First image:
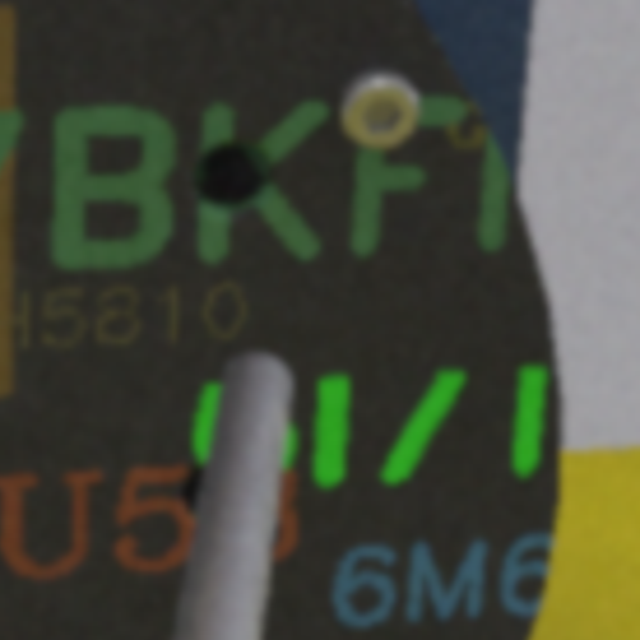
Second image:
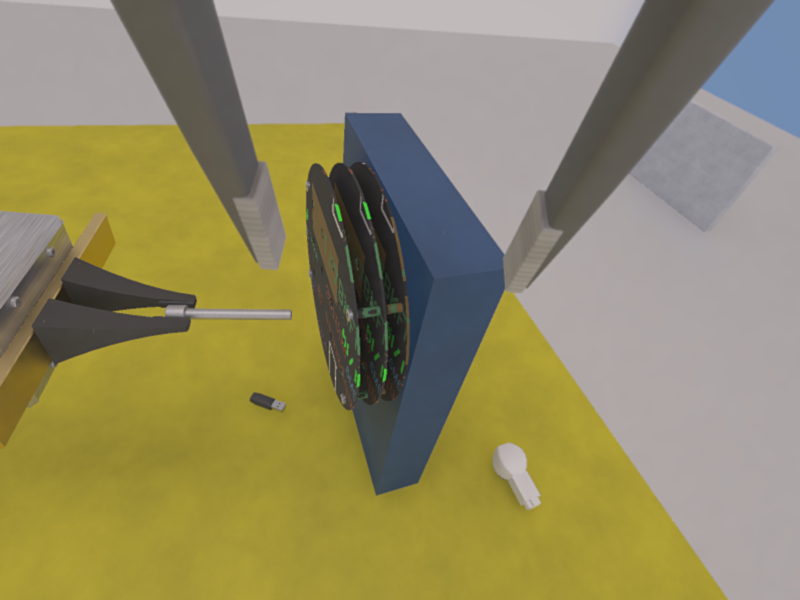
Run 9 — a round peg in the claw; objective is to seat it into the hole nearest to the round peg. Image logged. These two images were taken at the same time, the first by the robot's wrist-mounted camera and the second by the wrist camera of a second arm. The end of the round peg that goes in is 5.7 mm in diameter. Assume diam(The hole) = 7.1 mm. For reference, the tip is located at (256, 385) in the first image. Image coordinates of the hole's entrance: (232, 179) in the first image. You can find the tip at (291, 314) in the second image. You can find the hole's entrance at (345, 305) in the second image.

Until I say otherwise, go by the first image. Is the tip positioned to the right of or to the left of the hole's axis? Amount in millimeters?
3.4 mm left
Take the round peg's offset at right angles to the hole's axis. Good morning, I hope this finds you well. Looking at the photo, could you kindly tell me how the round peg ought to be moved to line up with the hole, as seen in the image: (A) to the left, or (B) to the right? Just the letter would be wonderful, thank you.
B
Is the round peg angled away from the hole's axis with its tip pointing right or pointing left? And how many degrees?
14 deg right
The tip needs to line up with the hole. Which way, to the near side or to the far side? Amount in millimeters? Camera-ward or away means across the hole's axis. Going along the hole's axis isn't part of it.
2.7 mm to the near side
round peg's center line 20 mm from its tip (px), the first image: (232, 537)
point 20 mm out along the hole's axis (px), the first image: (269, 286)
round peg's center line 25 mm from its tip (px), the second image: (243, 314)
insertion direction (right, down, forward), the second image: [0.94, -0.14, 0.31]
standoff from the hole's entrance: 29.2 mm
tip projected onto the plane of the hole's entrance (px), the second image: (344, 307)
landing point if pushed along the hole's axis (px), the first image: (205, 216)
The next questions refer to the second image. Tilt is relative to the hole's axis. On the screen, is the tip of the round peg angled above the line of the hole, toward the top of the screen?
No
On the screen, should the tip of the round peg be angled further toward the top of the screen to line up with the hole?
Yes
